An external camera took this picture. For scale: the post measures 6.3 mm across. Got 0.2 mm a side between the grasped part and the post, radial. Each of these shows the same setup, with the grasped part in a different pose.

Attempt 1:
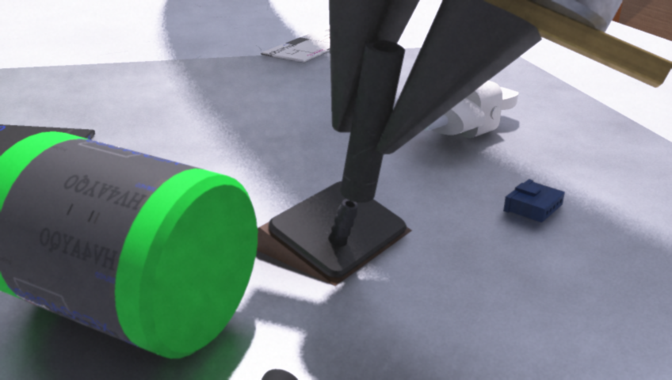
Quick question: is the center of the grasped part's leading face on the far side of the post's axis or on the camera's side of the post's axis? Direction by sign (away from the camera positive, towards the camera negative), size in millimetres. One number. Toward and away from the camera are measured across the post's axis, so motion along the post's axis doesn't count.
-0.6
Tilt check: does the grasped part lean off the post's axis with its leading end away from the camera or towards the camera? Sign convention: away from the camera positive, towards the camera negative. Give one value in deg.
-2
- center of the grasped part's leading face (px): (357, 193)

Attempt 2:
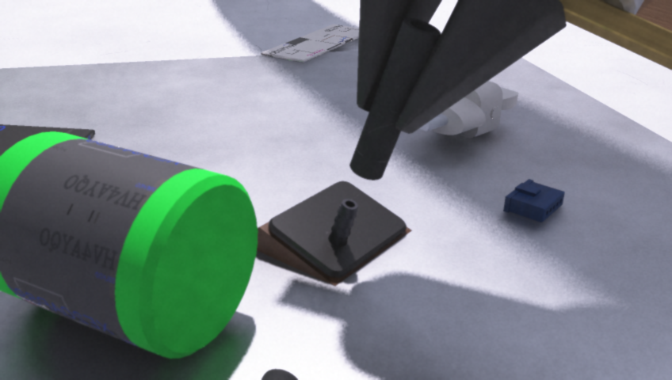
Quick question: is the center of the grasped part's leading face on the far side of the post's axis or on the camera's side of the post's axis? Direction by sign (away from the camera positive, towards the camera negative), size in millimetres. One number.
+3.2
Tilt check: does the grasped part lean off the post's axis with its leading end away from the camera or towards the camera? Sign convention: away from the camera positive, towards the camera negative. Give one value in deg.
-5
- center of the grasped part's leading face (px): (365, 170)

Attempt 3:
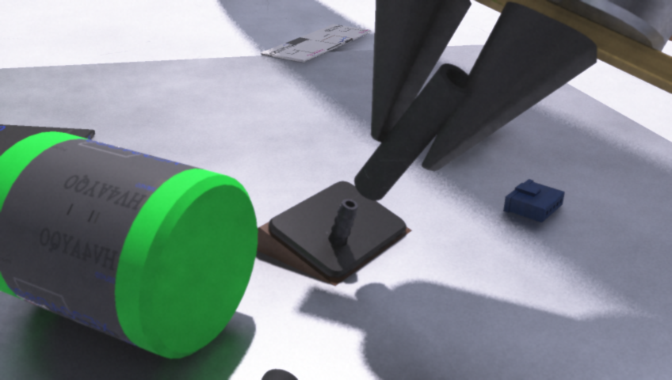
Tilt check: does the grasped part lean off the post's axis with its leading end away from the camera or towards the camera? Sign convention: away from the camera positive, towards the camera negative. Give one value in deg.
+8
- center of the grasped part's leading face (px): (369, 187)
